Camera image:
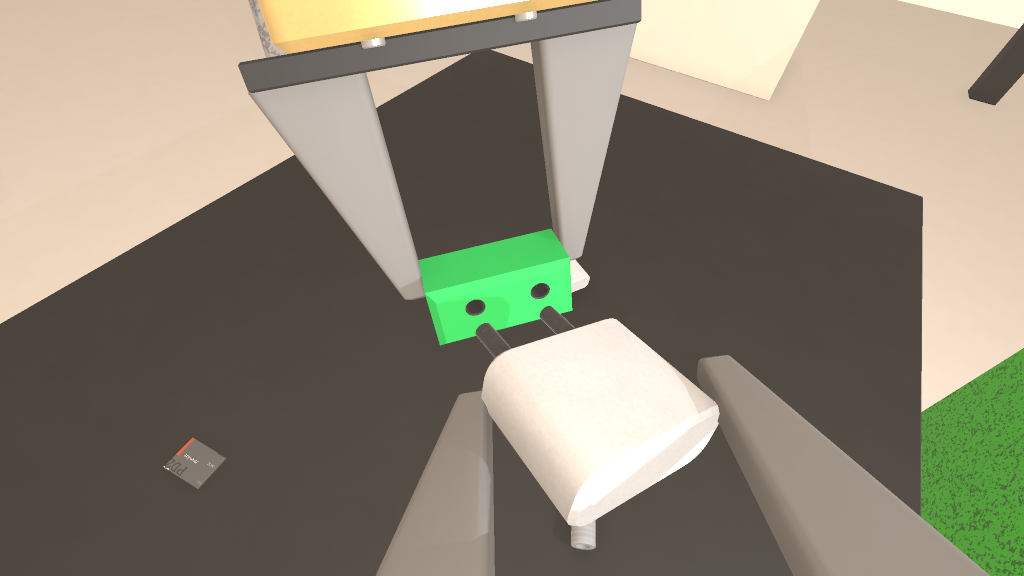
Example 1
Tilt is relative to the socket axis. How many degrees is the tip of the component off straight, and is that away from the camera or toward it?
7.0°, toward the camera

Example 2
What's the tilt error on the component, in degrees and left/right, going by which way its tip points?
16.5° left

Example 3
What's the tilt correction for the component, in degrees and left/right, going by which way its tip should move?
16.5° right

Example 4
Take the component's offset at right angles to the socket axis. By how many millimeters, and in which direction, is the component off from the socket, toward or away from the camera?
5.6 mm toward the camera

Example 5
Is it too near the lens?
Yes

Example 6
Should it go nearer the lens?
No

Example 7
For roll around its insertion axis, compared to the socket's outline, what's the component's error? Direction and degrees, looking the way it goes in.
Clockwise 15.9°

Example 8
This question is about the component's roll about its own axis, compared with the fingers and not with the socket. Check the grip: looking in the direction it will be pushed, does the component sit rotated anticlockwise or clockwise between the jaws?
It sits rotated clockwise between the jaws.

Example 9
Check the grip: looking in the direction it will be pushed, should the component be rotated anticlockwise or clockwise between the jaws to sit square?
It should be rotated anticlockwise between the jaws.
